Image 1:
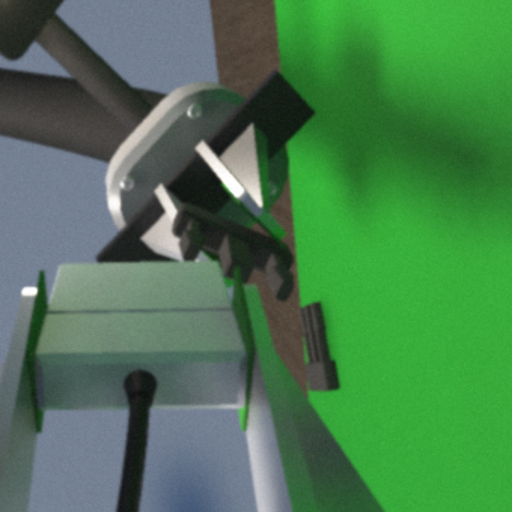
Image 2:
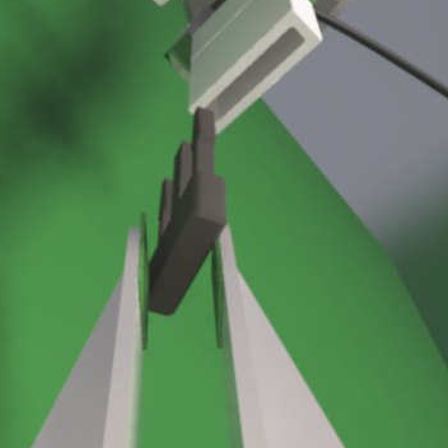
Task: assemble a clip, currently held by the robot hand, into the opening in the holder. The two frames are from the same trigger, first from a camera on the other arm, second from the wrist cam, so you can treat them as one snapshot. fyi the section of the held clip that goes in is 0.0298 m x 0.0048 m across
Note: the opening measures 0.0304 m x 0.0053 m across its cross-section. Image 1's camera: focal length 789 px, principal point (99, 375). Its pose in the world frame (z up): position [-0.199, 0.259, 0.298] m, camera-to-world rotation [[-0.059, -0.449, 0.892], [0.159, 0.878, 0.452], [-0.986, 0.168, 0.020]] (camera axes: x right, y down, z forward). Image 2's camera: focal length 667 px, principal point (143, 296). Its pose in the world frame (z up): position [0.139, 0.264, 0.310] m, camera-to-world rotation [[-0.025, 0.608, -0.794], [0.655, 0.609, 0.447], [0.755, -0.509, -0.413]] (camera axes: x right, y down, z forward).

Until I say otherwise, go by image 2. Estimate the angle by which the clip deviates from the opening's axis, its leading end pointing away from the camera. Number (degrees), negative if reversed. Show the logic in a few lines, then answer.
Leading end at (186, 150)
30 mm back along its center line: (183, 227)
If it were straight, that would be at (183, 217)
The difference has a component of 10.5 px further from the camera
At about 3.51 px/mm, that's 10.5 / 3.51 = 3.0 mm
Its tail end leans asin(3.0 / 30) = 6° that way, so its leading end points nearer to the camera
So: -6

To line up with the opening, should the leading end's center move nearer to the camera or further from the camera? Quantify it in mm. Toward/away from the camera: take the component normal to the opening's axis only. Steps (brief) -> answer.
Image 2: leading end at (186, 150), opening at (252, 76)
Image 1: leading end at (238, 272), opening at (139, 284)
Let g be the gap along the axis, d the offset away from image 2's camera, and s the offset to the right in image 2
s ≈ -17.1 mm
In image 2 it looks 15.7 mm out along the axis: 0.42 g + 0.9 d + 0.1 s = 15.7
In image 1 it looks 2.5 mm out along the axis: 0.33 g - 0.69 d - 0.65 s = 2.5
Solving: g = 7.3 mm, d = 16.0 mm
So: Nearer, 16.0 mm

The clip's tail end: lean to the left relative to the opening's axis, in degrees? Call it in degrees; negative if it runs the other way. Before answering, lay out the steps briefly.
Leading end at (186, 150)
30 mm back along its center line: (183, 227)
If it were straight, that would be at (183, 217)
The difference has a component of 0.1 px to the left
At about 4.31 px/mm, that's 0.1 / 4.31 = 0.0 mm
Its tail end leans asin(0.0 / 30) = 0° that way
So: 0

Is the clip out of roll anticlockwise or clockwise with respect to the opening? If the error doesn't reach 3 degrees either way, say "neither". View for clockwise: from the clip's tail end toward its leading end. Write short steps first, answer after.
Across its leading end, its midline runs from (178, 147) to (195, 153)
Matched to the opening, that would run from (180, 145) to (193, 155)
So it's rolled about 23° anticlockwise
So: Anticlockwise

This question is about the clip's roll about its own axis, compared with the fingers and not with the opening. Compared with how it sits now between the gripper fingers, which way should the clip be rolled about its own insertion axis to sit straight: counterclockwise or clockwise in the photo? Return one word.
counterclockwise

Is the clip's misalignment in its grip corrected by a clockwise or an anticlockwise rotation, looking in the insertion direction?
Anticlockwise

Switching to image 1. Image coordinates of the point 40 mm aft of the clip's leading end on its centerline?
(231, 237)

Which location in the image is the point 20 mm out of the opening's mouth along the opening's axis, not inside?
(138, 258)

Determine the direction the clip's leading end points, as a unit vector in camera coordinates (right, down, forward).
[-0.11, 0.37, -0.92]

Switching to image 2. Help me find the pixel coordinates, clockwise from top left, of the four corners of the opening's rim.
(202, 110), (292, 25), (306, 40), (216, 123)

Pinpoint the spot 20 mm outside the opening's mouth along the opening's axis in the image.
(256, 114)

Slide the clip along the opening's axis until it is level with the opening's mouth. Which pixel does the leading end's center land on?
(187, 136)

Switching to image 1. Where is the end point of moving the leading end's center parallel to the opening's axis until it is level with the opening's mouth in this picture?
(242, 282)

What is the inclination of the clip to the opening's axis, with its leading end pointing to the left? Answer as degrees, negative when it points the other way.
+3

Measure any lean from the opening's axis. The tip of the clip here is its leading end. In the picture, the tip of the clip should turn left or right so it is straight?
right
